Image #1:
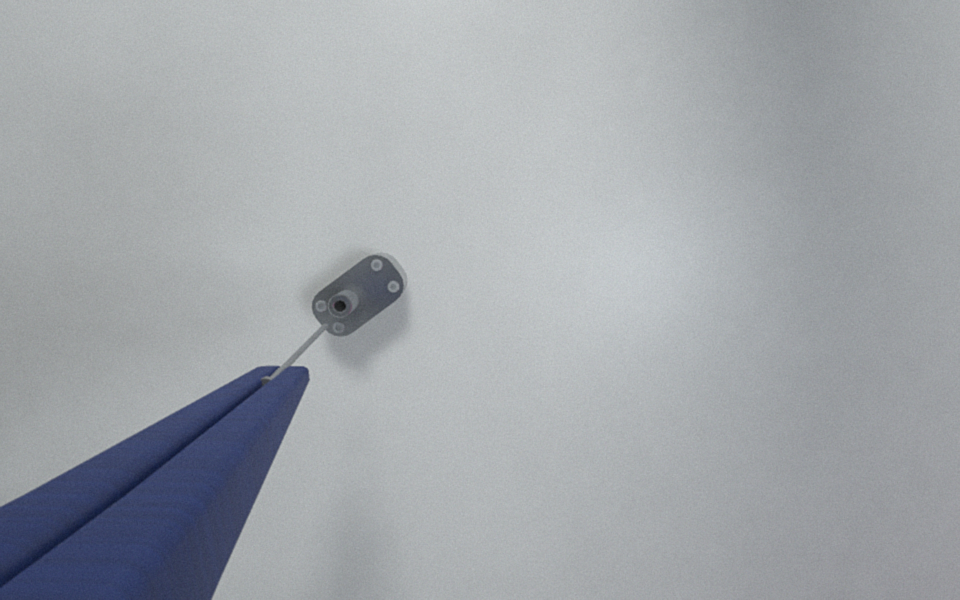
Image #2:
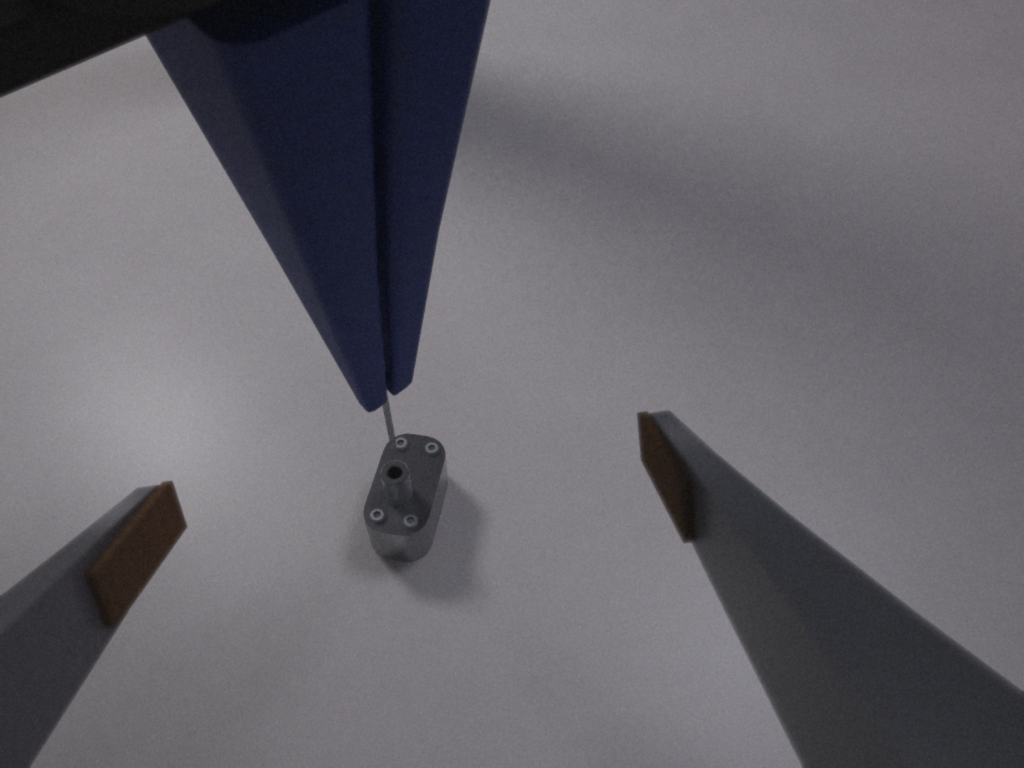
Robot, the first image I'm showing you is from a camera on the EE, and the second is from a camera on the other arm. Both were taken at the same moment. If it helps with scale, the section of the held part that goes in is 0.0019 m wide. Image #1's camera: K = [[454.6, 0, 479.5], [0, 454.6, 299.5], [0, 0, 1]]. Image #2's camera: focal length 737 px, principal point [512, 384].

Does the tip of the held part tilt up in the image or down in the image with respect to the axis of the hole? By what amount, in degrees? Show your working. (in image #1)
Tip at [327, 323]
30 mm back along its center line: [294, 356]
If it were straight, that would be at [301, 344]
The difference has a component of 12.6 px down in the image
At about 3.27 px/mm, that's 12.6 / 3.27 = 3.9 mm
Its back end leans asin(3.9 / 30) = 7° that way, so its tip points up in the image
Final answer: up, 7°
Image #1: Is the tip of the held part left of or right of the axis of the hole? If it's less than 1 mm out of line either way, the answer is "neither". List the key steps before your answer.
Tip at [327, 323], hole at [339, 306]
Gap along the axis ≈ 17.2 mm
Pushed straight in, it lands at [338, 314]
Its miss has a component of 1.6 px left
Scale that way ≈ 2.56 px/mm
Offset = 1.6 / 2.56 = 0.6 mm
Final answer: neither
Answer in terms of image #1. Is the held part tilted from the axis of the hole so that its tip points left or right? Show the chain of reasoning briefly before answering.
Tip at [327, 323]
30 mm back along its center line: [294, 356]
If it were straight, that would be at [301, 344]
The difference has a component of 8.2 px left
At about 3.45 px/mm, that's 8.2 / 3.45 = 2.4 mm
Its back end leans asin(2.4 / 30) = 5° that way, so its tip points right
Final answer: right
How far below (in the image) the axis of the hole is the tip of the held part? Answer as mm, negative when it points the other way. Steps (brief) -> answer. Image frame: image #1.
Tip at [327, 323], hole at [339, 306]
Gap along the axis ≈ 17.2 mm
Pushed straight in, it lands at [338, 314]
Its miss has a component of 8.5 px down in the image
Scale that way ≈ 2.47 px/mm
Offset = 8.5 / 2.47 = 3.4 mm
Final answer: 3.4
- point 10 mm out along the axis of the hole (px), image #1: [333, 310]
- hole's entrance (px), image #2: [394, 472]
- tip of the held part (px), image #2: [394, 450]
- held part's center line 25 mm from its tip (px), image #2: [387, 412]
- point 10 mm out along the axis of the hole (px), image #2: [391, 455]
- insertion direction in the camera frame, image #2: [-0.02, 0.63, 0.78]
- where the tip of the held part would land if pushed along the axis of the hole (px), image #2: [399, 479]
